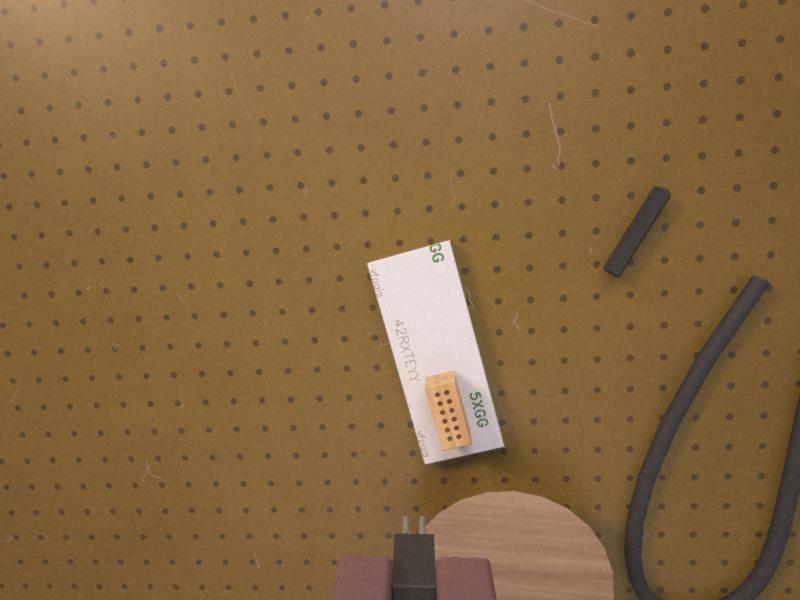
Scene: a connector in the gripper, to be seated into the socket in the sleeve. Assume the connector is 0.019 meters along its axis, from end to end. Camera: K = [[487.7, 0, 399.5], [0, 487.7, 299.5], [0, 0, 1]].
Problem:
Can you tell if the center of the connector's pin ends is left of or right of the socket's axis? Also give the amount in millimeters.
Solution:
8.4 mm left
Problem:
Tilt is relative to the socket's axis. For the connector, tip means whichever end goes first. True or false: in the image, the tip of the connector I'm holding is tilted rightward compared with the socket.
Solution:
False
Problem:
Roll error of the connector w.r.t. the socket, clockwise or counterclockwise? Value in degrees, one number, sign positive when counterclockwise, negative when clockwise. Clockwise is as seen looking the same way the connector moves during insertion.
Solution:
-16
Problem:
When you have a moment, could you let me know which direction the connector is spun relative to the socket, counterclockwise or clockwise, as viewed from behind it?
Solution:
Clockwise
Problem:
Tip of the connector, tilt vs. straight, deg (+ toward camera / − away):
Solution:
10°
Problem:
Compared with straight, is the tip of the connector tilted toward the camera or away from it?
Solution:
The tip is tilted 10° toward the camera.
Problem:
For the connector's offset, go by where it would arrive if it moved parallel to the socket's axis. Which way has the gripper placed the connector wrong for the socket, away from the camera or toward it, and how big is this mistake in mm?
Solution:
Away from the camera, 2.3 mm.
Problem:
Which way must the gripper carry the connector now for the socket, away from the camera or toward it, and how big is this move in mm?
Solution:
Toward the camera, 2.3 mm.
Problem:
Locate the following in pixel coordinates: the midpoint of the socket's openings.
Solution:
(448, 416)
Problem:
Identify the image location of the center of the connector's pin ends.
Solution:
(414, 550)
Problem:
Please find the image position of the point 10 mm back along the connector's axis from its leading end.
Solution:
(414, 590)
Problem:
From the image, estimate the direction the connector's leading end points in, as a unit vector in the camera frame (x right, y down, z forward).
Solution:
[0.03, -0.32, 0.95]
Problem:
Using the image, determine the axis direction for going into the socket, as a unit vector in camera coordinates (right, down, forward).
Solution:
[0.09, -0.14, 0.99]
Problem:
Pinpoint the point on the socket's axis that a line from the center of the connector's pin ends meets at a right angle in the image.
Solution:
(452, 543)
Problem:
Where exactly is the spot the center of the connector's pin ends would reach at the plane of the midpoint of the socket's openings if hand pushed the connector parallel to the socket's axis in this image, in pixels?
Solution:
(425, 421)
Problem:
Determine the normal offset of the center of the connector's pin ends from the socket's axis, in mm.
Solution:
8.7
